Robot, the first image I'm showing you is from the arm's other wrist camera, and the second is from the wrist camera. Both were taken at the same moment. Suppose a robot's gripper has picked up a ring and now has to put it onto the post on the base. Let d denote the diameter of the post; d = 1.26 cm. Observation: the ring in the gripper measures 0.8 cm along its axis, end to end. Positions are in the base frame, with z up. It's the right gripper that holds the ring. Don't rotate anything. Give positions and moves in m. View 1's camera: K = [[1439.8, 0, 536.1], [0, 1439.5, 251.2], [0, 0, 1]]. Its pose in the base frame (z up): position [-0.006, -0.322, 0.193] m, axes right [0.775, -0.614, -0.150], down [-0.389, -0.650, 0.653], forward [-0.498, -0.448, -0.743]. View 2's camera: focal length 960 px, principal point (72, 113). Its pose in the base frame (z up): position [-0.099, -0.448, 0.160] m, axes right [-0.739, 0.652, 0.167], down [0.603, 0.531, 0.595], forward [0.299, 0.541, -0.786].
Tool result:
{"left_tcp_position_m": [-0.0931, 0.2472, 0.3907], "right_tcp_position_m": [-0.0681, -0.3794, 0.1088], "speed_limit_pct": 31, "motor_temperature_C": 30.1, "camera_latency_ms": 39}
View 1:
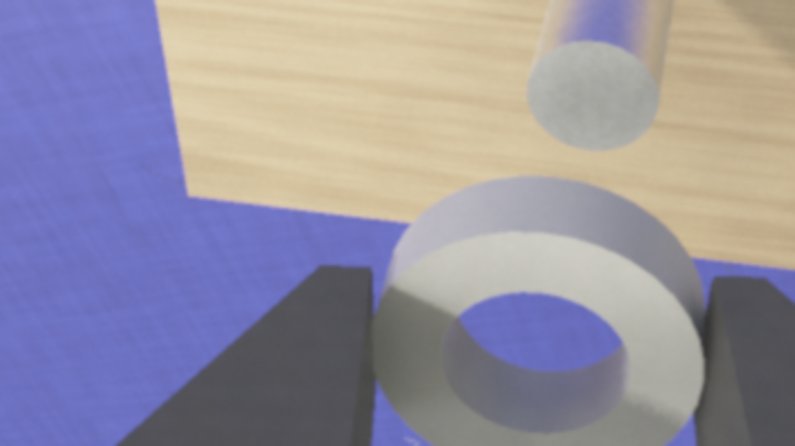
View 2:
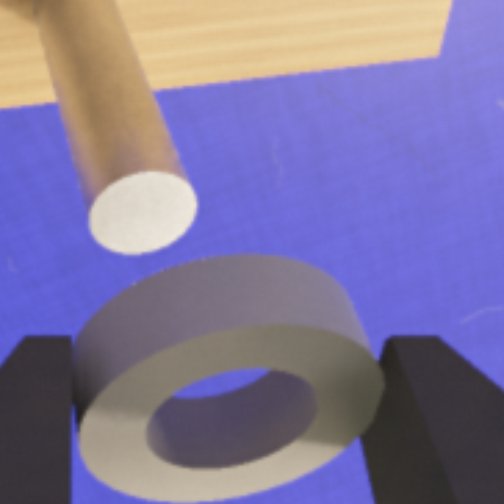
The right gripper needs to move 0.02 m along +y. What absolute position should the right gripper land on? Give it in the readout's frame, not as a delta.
[-0.0681, -0.3594, 0.1088]
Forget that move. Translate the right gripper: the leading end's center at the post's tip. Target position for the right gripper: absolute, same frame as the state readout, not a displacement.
[-0.0644, -0.3763, 0.0849]
